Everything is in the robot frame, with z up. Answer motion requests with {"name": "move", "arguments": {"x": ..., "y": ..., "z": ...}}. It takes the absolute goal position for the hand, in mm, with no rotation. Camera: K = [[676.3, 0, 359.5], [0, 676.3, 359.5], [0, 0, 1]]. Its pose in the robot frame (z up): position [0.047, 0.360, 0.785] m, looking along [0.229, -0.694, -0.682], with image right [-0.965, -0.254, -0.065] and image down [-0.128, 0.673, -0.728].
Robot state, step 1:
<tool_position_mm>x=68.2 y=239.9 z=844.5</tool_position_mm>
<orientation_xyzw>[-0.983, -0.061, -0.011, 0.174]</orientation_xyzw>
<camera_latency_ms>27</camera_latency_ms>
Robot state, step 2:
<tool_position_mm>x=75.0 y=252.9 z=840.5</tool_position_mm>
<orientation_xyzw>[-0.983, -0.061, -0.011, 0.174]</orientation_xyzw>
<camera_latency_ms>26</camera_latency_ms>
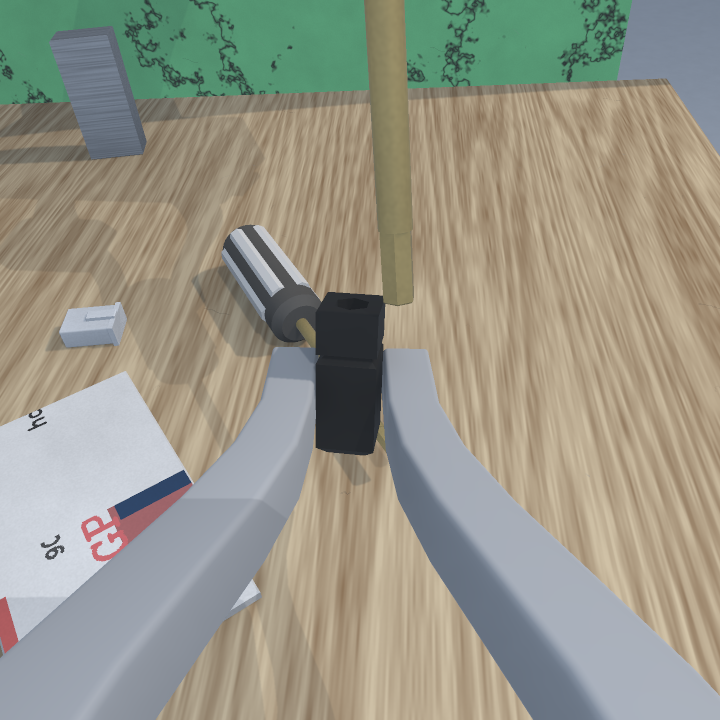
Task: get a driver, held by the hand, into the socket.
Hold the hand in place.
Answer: {"name": "move", "arguments": {"x": 75.0, "y": 252.9, "z": 840.5}}

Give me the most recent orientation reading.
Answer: [-0.983, -0.061, -0.011, 0.174]
